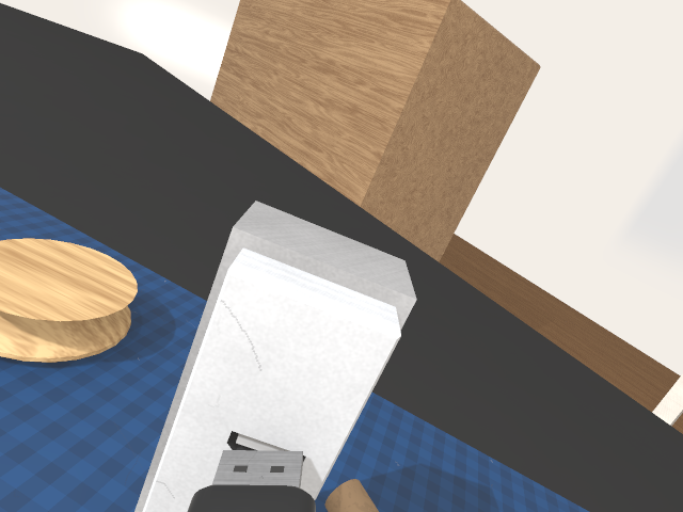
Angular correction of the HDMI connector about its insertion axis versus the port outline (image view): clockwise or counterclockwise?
clockwise
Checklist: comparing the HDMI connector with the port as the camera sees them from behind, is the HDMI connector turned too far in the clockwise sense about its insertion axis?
No
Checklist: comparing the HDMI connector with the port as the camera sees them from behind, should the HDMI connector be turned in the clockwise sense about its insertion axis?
Yes
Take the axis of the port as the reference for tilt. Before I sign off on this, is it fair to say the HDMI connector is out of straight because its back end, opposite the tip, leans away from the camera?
Yes
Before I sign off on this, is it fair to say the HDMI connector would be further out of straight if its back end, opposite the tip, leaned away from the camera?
Yes
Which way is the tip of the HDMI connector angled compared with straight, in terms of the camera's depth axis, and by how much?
Toward the camera, 2°
